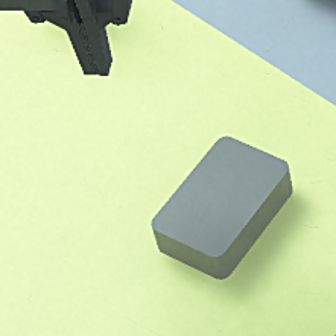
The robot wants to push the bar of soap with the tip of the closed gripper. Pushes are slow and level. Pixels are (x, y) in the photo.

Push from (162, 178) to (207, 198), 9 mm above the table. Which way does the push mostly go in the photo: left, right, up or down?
right

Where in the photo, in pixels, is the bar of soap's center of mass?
(223, 206)

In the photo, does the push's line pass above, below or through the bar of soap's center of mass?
Through it

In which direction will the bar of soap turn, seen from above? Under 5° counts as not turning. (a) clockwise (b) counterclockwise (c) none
c
